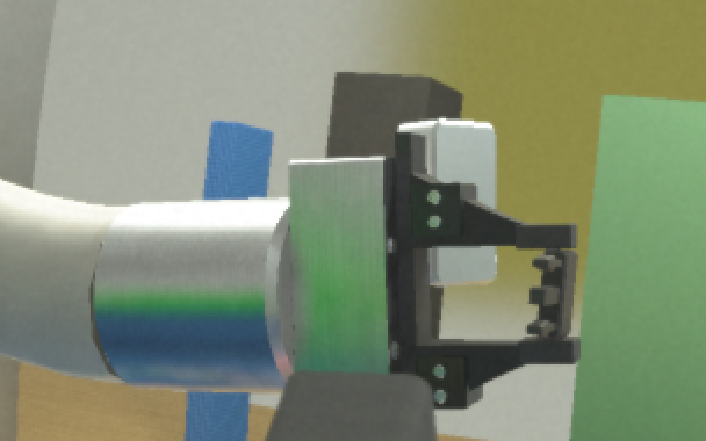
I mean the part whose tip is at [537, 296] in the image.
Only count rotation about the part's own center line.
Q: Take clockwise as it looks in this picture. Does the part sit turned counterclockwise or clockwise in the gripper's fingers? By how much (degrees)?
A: 7 deg clockwise

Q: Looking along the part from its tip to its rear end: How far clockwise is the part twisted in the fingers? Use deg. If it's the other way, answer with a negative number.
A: 7
